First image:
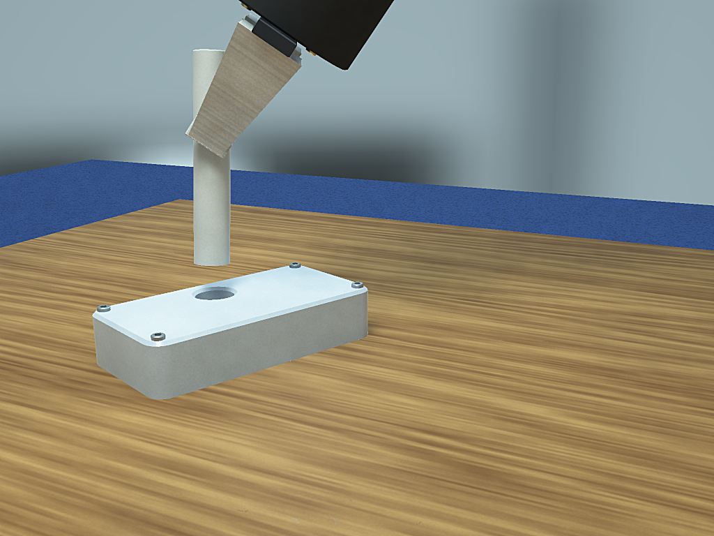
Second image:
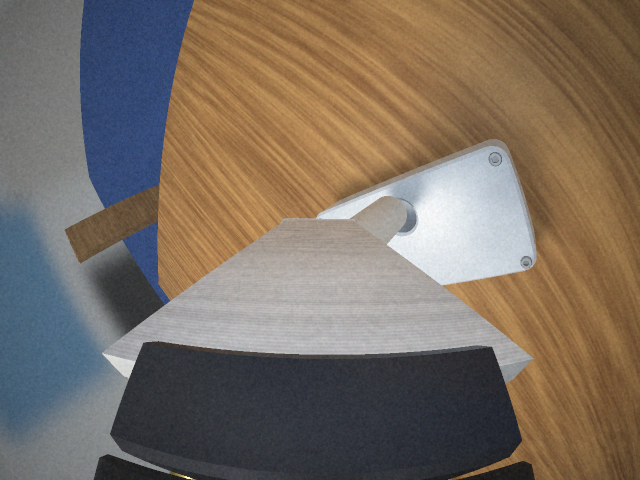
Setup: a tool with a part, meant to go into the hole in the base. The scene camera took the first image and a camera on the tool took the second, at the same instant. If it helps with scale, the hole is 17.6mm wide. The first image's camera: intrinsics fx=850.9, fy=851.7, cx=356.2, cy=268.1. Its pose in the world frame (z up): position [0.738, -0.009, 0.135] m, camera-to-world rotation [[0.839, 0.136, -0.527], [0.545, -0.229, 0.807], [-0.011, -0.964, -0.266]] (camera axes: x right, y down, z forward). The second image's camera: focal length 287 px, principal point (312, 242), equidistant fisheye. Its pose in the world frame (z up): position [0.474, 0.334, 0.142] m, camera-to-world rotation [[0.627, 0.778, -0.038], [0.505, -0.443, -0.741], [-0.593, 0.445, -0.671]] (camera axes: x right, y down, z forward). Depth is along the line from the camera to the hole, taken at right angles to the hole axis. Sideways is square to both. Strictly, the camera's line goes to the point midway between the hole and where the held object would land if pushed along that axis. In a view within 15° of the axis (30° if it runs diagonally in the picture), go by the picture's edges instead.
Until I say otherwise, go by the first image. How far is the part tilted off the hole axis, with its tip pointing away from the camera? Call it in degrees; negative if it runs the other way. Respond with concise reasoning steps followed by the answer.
If it were straight, the part would be seen about 75° from end-on
It's seen about 81° from end-on
Its tail end leans 81 - 75 = 6° away from the camera, so its tip points toward the camera
Answer: -6

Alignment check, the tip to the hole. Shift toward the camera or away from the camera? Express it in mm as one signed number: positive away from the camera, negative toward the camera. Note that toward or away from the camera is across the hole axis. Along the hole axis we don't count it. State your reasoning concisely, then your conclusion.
The first image: tip at (212, 263), hole at (214, 293)
The second image: tip at (389, 213), hole at (398, 217)
Let g be the gap along the axis, d the offset away from the first image's camera, and s the offset to the right in the first image
s ≈ -0.3 mm
In the first image it looks 13.6 mm out along the axis: 0.96 g + 0.29 d = 13.6
In the second image it looks 1.7 mm out along the axis: 0.52 g - 0.71 d - 0.47 s = 1.7
Solving: g = 12.1 mm, d = 6.7 mm
Answer: -6.7

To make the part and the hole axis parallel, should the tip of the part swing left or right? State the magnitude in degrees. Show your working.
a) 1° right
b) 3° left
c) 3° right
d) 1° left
Tip at (212, 263)
50 mm back along its center line: (211, 151)
If it were straight, that would be at (205, 152)
The difference has a component of 6.3 px right
At about 2.31 px/mm, that's 6.3 / 2.31 = 2.7 mm
Its tail end leans asin(2.7 / 50) = 3° that way, so its tip points left
Answer: c
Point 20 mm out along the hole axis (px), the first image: (212, 249)
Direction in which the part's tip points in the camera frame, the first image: [-0.03, 0.99, 0.16]
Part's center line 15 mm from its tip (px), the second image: (376, 224)
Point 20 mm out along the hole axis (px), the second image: (381, 235)
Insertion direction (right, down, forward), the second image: [0.59, -0.45, 0.67]
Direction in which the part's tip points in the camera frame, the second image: [0.55, -0.37, 0.75]
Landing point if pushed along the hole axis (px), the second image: (399, 204)
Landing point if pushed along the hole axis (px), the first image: (213, 288)
